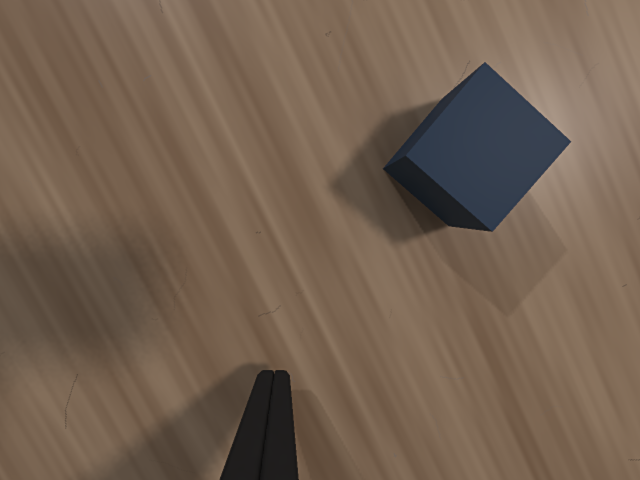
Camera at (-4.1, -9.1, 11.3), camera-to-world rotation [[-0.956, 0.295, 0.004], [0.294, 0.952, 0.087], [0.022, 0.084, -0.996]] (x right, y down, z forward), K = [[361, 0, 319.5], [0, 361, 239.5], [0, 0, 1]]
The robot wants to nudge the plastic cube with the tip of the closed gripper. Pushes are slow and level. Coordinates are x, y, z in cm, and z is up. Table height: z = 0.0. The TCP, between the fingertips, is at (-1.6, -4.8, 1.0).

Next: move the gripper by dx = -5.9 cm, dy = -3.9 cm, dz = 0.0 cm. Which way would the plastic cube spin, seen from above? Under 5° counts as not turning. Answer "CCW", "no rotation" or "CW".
no rotation
